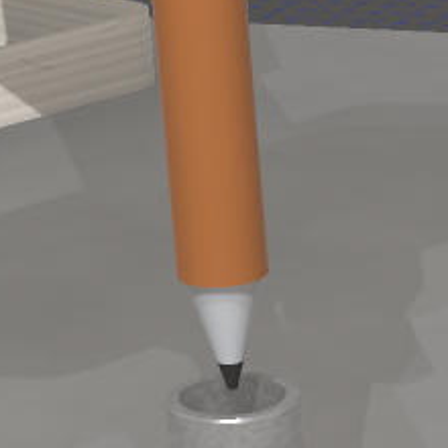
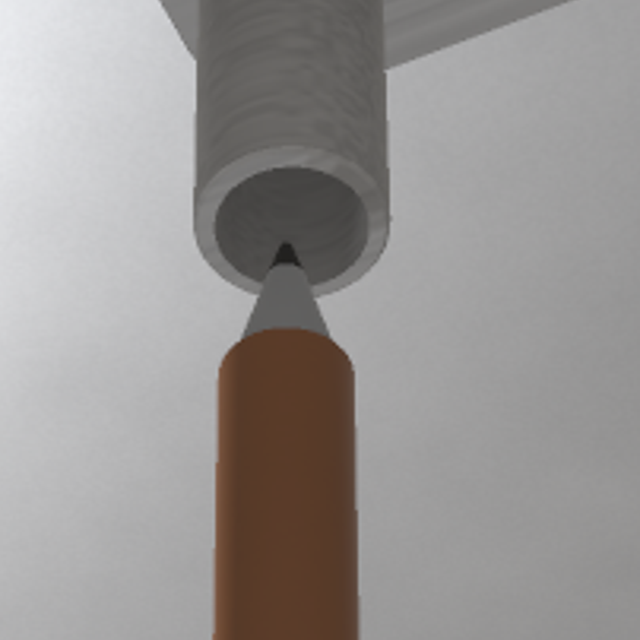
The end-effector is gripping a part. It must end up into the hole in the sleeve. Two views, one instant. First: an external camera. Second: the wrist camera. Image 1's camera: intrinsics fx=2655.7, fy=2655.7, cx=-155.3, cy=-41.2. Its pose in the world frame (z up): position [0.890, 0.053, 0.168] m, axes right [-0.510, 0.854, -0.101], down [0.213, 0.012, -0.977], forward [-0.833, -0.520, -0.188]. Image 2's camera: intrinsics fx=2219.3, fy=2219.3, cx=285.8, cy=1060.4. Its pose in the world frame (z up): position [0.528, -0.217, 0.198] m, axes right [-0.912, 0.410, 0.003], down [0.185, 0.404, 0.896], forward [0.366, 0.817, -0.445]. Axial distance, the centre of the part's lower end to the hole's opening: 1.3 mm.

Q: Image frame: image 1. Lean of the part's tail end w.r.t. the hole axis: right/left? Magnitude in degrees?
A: 0°

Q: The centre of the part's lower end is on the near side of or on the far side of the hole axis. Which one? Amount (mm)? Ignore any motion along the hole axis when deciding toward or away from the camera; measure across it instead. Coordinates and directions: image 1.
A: near side, 1.0 mm
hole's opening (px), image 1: (232, 395)
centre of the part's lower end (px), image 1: (232, 388)
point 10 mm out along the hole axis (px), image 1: (226, 322)
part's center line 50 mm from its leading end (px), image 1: (200, 14)
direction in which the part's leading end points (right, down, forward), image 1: [0.11, 0.98, 0.18]
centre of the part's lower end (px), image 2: (286, 247)
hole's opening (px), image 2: (291, 229)
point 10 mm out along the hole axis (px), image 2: (292, 312)
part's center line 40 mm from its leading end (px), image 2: (286, 600)
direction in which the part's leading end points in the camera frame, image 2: [0.00, -0.89, 0.45]
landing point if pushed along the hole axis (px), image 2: (286, 236)
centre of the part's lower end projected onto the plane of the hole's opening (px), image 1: (233, 397)

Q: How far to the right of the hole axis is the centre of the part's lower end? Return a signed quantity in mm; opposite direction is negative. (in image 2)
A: -0.5

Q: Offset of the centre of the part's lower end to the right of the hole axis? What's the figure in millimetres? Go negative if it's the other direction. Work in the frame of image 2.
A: -0.5
